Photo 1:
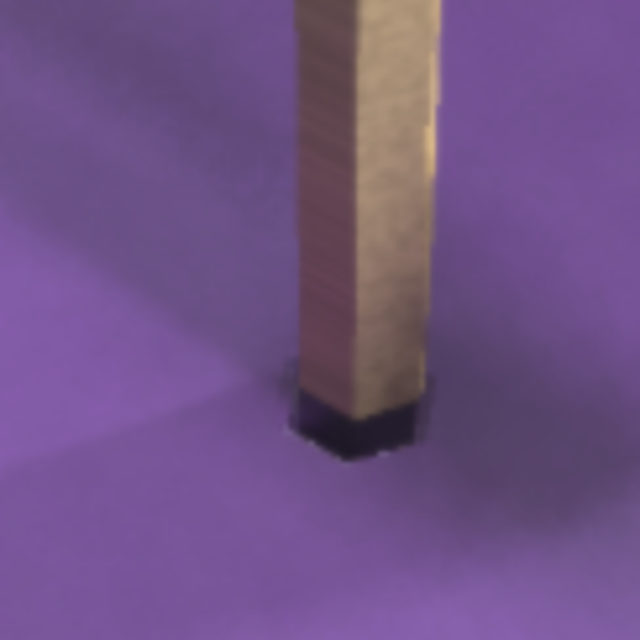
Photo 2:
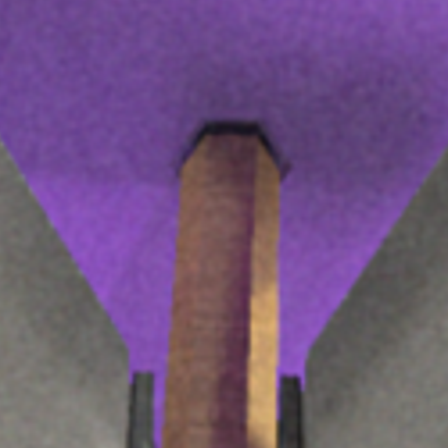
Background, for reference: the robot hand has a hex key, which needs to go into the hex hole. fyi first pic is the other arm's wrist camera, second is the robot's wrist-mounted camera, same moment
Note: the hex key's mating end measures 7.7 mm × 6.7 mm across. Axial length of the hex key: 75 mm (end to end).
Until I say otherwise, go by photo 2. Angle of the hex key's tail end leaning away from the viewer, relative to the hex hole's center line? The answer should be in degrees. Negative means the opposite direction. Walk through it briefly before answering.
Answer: Tip at (230,167)
30 mm back along its center line: (218,428)
If it were straight, that would be at (224,415)
The difference has a component of 12.8 px away from the viewer
At about 11.04 px/mm, that's 12.8 / 11.04 = 1.2 mm
Its tail end leans asin(1.2 / 30) = 2° that way, so its tip points toward the viewer
Answer: +2
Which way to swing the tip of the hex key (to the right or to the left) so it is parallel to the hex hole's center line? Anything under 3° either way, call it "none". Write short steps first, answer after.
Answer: Tip at (230,167)
30 mm back along its center line: (218,428)
If it were straight, that would be at (224,415)
The difference has a component of 5.0 px to the left
At about 14.79 px/mm, that's 5.0 / 14.79 = 0.3 mm
Its tail end leans asin(0.3 / 30) = 1° that way, so its tip points to the right
Answer: none
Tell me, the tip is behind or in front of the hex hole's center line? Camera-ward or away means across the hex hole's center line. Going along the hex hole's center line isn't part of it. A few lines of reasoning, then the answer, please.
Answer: Photo 2: tip at (230,167), hex hole at (231,165)
Photo 1: tip at (363,374), hex hole at (354,400)
Let g be the gap along the axis, d the offset away from photo 2's camera, and s the offset to the right in photo 2
s ≈ 0.0 mm
In photo 2 it looks 0.2 mm out along the axis: 0.55 g + 0.83 d = 0.2
In photo 1 it looks 1.5 mm out along the axis: 0.69 g - 0.59 d - 0.42 s = 1.5
Solving: g = 1.5 mm, d = -0.8 mm
Answer: in front
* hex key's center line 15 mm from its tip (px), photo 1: (366,177)
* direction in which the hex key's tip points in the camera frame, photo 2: [0.03, -0.73, 0.69]
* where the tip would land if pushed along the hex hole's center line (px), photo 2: (230,157)
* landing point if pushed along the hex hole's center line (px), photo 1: (362,392)
